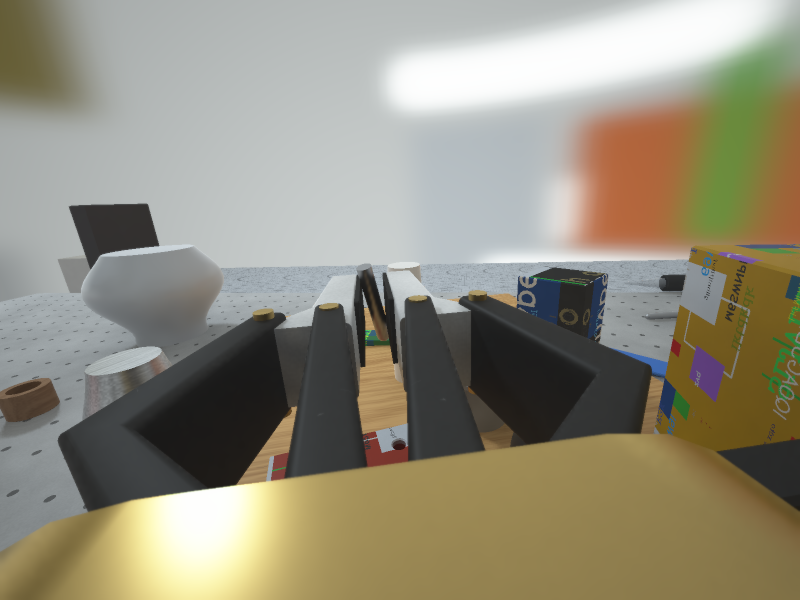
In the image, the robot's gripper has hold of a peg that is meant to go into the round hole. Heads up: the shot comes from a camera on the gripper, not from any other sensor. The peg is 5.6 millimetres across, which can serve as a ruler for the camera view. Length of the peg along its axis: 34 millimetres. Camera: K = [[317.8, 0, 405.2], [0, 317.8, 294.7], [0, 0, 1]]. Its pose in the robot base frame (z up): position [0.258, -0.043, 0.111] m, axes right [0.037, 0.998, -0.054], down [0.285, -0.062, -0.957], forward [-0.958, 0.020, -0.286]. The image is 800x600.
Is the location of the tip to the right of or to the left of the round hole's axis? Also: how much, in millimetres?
3 mm left
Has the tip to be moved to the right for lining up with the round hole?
Yes
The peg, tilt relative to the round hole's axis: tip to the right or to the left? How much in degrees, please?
9 degrees right
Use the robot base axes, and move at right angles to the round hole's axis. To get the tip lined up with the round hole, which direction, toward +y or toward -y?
+y
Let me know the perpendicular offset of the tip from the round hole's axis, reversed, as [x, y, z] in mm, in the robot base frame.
[9.2, 3.1, 0.0]
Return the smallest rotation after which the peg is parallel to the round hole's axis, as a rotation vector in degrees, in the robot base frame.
[-9, -14, 0]
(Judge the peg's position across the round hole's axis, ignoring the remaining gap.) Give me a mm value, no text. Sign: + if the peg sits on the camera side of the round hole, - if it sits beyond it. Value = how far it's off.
-9
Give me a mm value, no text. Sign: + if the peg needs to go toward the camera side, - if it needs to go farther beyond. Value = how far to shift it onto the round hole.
9
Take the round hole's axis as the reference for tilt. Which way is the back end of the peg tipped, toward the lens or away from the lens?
Toward the lens
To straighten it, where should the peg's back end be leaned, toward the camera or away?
It should be leaned away from the camera.
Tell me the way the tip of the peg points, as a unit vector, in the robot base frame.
[-0.24, 0.15, -0.96]
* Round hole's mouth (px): (399, 444)
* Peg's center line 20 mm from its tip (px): (373, 299)
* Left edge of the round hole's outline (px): (392, 444)
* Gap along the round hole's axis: 45 mm
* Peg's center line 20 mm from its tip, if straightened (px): (381, 293)
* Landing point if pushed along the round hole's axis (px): (392, 429)
